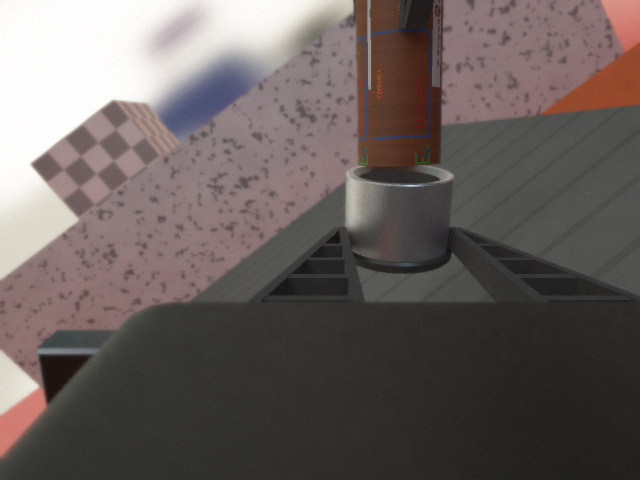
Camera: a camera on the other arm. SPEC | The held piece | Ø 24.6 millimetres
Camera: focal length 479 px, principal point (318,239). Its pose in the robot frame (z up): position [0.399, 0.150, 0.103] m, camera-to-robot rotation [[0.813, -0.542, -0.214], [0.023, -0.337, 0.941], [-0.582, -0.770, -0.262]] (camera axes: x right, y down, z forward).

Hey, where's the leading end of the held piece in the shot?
(398,164)
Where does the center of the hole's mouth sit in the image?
(399,172)
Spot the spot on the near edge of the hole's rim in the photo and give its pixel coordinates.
(399,181)
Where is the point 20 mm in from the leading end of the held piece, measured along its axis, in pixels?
(398,95)
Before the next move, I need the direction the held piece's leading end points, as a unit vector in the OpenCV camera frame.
[0.03, 0.98, 0.20]
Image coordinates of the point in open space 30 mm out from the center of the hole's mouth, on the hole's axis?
(406,68)
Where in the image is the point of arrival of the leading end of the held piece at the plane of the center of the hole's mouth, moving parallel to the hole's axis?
(398,173)
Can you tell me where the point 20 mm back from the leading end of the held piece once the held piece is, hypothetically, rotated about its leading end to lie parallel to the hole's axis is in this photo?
(402,95)
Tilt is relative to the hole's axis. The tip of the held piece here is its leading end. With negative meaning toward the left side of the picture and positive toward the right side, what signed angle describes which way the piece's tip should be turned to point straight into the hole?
-3°
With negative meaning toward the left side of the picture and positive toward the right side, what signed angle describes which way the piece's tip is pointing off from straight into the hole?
+3°
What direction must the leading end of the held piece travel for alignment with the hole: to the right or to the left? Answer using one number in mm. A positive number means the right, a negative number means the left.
0.4
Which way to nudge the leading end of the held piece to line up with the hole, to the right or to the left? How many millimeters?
Right, 0.4 mm
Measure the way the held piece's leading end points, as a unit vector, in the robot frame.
[-0.55, -0.14, -0.82]
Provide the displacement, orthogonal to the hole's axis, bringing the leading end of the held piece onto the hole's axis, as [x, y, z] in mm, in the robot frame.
[0.4, 0.2, -0.3]
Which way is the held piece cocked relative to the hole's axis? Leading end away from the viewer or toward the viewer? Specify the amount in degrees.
Toward, 8°
